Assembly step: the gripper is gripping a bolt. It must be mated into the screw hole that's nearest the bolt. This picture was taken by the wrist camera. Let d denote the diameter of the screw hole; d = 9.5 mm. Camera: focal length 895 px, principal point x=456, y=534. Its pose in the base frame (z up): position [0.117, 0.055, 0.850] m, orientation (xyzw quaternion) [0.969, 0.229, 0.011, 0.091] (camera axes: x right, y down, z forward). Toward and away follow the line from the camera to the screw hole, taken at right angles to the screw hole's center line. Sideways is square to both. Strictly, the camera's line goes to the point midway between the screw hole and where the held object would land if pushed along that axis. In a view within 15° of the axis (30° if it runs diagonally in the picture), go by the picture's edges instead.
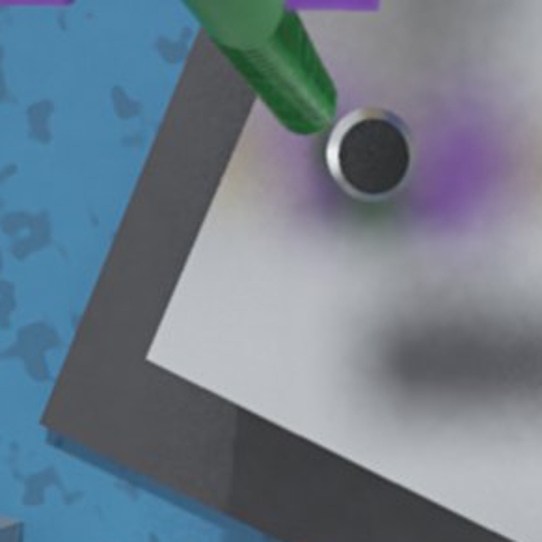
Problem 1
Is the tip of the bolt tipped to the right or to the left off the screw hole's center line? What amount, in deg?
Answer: 0°
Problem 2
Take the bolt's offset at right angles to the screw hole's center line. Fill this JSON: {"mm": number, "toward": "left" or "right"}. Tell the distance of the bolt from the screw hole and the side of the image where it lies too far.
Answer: {"mm": 4.0, "toward": "left"}
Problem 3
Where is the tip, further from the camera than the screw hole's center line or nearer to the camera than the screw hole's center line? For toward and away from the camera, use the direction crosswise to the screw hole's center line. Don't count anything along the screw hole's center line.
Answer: further
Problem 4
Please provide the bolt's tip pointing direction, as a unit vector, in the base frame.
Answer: [0.00, 0.00, -1.00]
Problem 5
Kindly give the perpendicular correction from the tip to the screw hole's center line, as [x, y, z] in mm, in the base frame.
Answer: [7.3, 0.0, 0.0]
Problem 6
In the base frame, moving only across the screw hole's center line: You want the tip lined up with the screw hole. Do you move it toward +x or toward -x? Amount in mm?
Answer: 7.3 mm +x
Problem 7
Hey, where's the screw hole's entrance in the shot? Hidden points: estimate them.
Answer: x=372, y=154
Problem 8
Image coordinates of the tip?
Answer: x=305, y=101
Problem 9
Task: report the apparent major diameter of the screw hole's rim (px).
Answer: 77
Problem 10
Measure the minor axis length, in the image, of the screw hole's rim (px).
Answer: 72
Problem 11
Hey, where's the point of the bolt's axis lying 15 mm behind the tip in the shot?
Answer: x=276, y=57
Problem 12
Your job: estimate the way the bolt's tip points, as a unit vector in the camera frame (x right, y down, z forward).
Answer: [0.03, -0.18, 0.98]
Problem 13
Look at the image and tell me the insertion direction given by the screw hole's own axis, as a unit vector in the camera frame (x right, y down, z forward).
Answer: [0.02, -0.18, 0.98]
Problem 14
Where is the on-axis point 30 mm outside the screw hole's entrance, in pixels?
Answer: x=337, y=81
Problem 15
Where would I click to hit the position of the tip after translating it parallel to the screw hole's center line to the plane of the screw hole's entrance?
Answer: x=321, y=128
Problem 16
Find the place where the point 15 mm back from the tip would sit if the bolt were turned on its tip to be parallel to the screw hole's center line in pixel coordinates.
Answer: x=277, y=58
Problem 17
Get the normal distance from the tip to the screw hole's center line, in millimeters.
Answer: 7.3
